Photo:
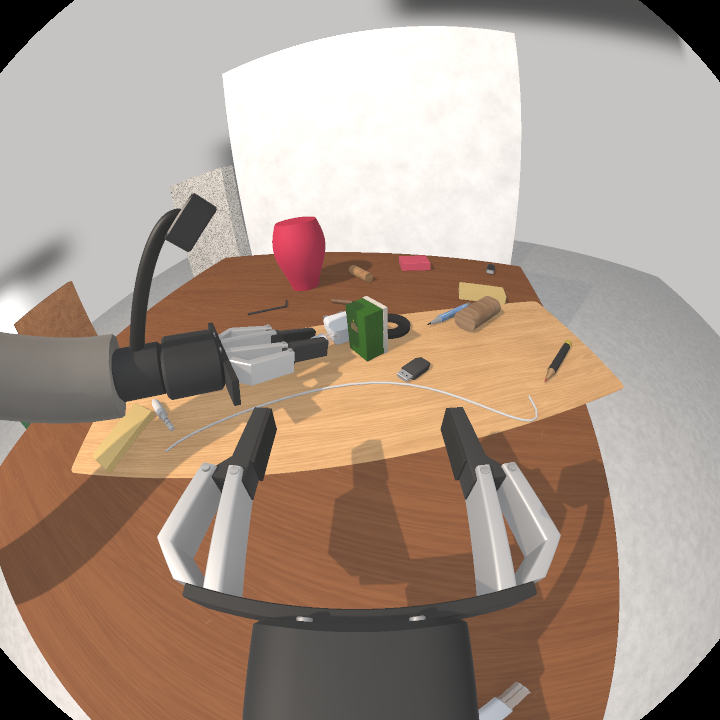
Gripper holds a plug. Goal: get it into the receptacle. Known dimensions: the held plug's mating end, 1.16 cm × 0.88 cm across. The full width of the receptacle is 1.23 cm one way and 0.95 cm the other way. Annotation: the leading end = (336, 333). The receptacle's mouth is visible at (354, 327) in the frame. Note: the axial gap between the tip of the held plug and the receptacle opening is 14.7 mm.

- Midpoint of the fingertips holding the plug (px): (319, 341)
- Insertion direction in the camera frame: [0.82, -0.41, 0.41]
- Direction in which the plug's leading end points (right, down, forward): [0.81, -0.44, 0.38]
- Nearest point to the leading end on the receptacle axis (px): (342, 332)
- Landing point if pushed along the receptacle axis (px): (347, 328)
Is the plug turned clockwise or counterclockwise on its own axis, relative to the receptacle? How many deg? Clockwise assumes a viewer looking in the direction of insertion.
Unclear from this view: probably between 35.0° clockwise and 9.0° counterclockwise. A closer look or another angle would help.
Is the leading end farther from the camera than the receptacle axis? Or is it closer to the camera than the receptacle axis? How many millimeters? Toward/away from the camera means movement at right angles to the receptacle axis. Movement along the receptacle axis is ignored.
Hard to tell from this view: somewhere between 11 mm farther and 21 mm farther. A closer look or another angle would help.
